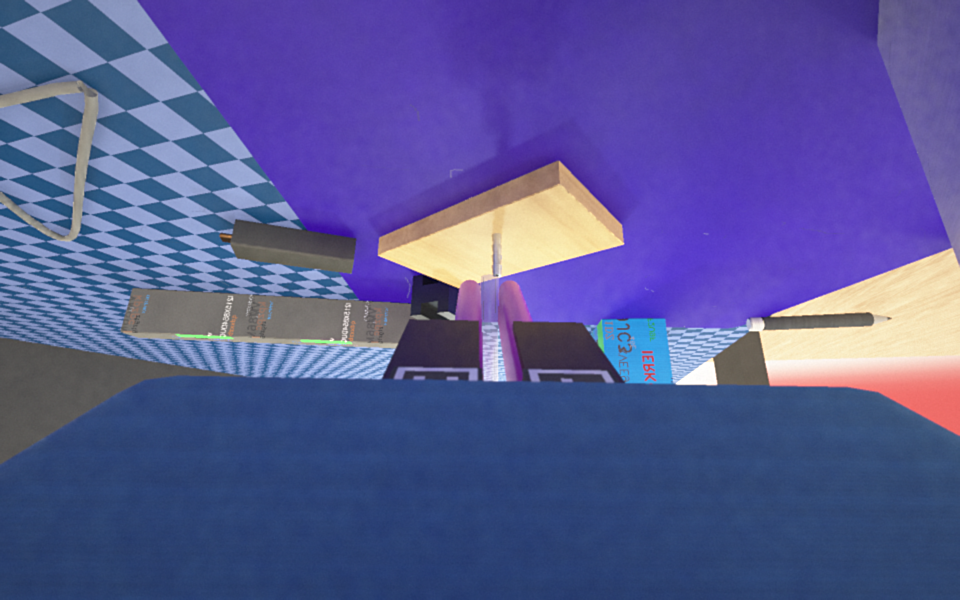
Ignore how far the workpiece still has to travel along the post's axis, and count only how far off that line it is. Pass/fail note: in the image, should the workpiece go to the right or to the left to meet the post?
To the right
